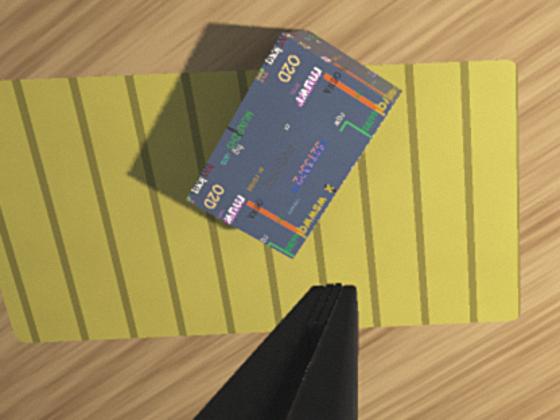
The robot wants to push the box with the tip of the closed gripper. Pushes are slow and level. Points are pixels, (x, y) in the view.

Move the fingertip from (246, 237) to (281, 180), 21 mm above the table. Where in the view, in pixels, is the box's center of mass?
(301, 141)

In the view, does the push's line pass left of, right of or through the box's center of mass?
Through it

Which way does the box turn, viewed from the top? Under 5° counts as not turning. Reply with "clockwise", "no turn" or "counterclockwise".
no turn
